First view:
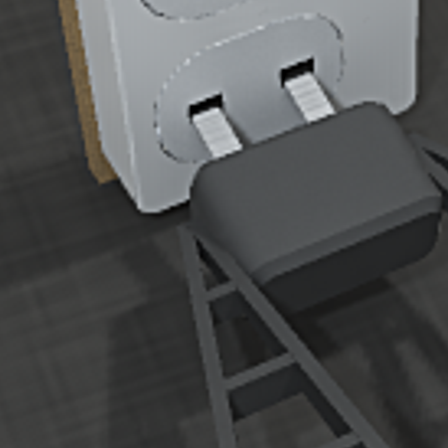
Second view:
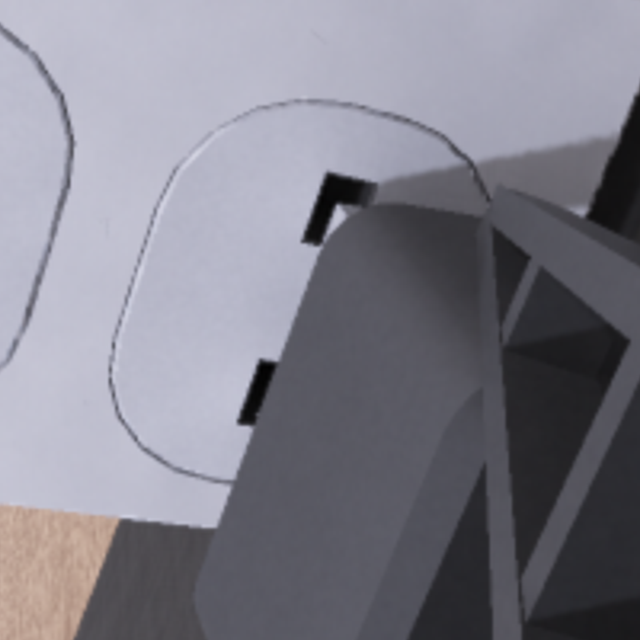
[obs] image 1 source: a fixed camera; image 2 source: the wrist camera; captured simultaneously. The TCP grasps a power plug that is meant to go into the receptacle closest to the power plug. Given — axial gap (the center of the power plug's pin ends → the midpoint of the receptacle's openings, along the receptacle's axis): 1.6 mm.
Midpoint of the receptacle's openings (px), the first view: (251, 90)
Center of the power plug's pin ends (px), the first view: (250, 98)
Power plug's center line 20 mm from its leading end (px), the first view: (292, 169)
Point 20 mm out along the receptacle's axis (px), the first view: (295, 151)
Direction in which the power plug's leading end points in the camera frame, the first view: [-0.50, -0.79, 0.36]
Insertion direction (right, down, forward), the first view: [-0.53, -0.70, 0.48]
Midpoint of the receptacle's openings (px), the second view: (306, 306)
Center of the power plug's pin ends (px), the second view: (308, 323)
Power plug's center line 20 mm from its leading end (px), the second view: (380, 438)
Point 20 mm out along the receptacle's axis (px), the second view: (348, 410)
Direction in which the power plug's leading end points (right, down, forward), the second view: [-0.43, -0.43, 0.79]
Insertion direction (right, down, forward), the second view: [-0.30, -0.38, 0.87]
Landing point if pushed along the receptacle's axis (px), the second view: (305, 316)
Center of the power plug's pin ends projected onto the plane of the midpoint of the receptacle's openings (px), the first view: (247, 93)
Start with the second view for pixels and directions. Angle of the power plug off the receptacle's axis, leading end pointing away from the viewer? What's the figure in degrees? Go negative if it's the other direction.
-7
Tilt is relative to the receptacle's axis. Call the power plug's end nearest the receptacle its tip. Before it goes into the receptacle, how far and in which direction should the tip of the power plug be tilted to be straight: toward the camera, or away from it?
7° away from the camera
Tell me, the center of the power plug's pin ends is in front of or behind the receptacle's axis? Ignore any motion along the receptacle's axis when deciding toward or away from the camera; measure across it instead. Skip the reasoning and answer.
Behind
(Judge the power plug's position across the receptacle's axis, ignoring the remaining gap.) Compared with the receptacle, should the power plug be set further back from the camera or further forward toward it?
Further forward
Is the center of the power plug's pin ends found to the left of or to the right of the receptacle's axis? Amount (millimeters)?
0 mm
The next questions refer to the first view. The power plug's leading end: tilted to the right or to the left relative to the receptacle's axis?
Right
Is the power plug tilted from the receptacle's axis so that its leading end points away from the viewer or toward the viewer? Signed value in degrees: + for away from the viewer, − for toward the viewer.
-8
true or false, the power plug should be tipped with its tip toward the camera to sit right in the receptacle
false
